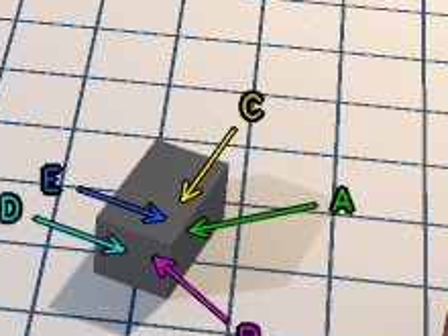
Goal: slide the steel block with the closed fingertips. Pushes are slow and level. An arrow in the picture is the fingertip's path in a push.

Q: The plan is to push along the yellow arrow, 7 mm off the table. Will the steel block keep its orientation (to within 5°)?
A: Yes
